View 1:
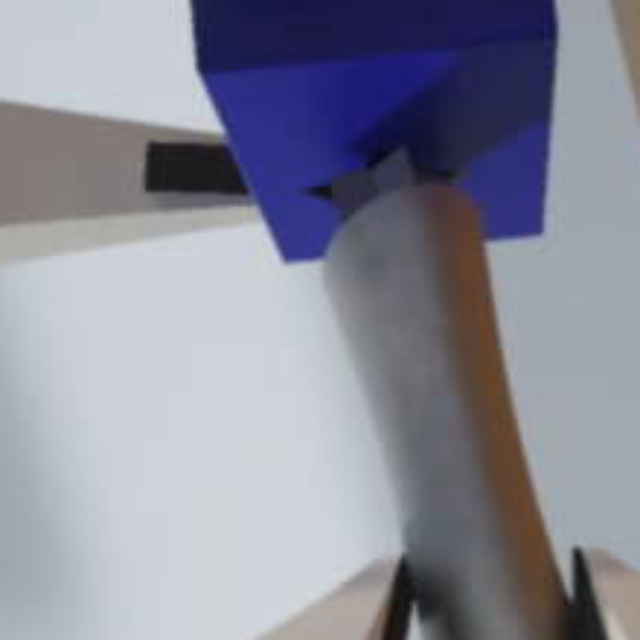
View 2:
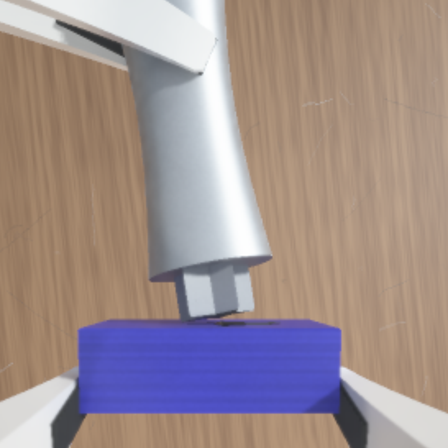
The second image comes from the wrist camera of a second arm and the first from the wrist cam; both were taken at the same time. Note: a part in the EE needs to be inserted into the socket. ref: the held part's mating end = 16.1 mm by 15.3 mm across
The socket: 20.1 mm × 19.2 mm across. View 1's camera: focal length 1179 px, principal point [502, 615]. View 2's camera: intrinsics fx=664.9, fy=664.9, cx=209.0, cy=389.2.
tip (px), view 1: [385, 189]
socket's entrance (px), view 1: [388, 194]
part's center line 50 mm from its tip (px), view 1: [477, 556]
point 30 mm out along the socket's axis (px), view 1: [413, 417]
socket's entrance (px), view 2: [238, 323]
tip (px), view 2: [216, 315]
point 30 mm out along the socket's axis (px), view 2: [239, 175]
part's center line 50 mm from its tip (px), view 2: [179, 77]
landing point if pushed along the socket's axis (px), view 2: [216, 323]
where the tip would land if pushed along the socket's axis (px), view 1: [383, 176]
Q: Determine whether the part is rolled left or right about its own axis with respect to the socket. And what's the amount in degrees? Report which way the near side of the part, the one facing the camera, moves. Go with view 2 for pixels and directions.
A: left, 22 degrees
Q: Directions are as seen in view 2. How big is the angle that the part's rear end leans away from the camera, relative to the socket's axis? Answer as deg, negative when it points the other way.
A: +7
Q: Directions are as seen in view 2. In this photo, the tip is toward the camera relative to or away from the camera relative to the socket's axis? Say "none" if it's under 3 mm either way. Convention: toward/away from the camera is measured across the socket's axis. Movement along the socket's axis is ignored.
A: none
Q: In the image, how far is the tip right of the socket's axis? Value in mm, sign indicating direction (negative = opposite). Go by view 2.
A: -4.6
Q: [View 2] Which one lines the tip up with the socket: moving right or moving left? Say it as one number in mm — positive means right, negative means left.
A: +4.6
